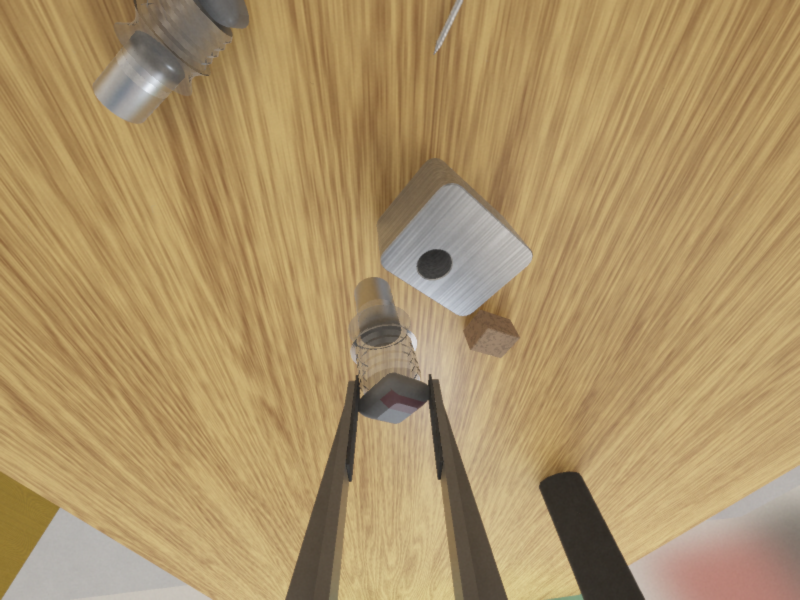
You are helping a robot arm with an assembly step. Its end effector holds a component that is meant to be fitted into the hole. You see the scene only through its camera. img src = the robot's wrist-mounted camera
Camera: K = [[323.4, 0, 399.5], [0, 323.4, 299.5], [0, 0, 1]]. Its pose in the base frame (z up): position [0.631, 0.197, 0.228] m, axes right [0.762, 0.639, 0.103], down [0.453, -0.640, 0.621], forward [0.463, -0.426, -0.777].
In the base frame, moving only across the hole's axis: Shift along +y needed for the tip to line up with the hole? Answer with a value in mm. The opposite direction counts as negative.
24.4
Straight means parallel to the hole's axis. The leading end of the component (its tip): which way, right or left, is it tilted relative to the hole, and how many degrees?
Left, 4°
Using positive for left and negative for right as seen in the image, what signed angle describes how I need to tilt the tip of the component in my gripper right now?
-4°
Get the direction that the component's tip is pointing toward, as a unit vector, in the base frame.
[-0.12, 0.00, -0.99]
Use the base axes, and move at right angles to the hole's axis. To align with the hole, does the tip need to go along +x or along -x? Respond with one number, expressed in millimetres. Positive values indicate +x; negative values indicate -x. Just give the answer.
20.2
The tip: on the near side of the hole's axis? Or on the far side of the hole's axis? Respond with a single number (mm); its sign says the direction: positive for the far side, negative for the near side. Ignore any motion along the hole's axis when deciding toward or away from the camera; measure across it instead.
0.3
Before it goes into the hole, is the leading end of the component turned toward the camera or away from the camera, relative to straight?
toward
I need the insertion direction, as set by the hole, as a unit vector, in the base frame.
[0.00, 0.00, -1.00]
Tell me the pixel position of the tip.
(372,290)
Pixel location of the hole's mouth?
(434,265)
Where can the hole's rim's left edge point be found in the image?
(417,268)
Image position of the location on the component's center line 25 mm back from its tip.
(380,329)
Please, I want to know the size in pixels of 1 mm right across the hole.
2.0
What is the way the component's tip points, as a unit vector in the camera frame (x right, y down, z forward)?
[-0.19, -0.67, 0.72]
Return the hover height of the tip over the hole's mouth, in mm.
9.8
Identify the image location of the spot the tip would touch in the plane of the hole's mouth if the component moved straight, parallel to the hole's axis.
(371,278)
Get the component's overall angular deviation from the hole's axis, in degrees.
7
